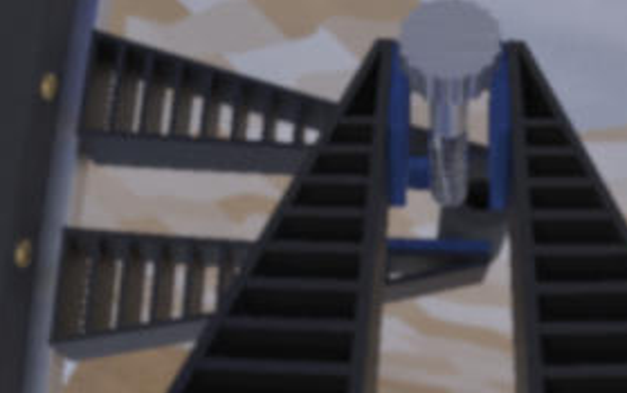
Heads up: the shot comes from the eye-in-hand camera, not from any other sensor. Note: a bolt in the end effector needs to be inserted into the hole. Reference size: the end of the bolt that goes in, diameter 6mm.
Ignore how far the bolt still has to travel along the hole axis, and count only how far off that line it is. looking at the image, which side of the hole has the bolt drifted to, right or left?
left
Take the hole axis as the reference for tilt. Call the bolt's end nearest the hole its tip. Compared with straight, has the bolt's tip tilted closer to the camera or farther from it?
Closer to the camera.
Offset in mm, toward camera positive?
9.2 mm
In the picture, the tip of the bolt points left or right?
right
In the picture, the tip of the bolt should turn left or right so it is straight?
left
